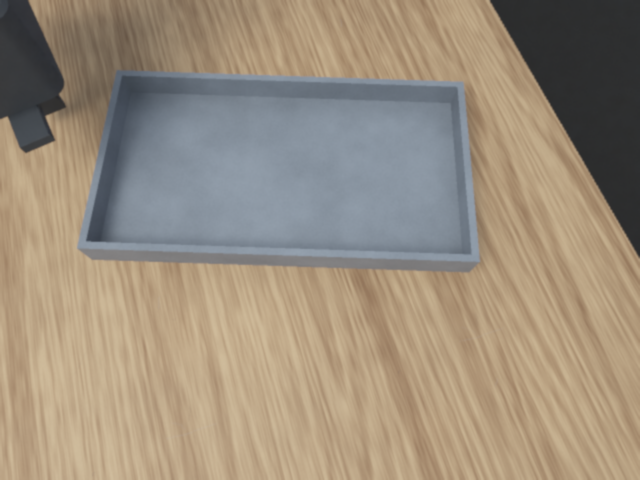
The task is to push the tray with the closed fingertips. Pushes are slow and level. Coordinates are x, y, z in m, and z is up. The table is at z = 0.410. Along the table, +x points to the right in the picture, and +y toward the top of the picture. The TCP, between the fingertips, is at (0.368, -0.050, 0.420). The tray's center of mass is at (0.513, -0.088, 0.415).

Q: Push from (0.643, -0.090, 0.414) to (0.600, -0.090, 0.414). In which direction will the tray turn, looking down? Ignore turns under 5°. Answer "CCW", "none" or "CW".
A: none
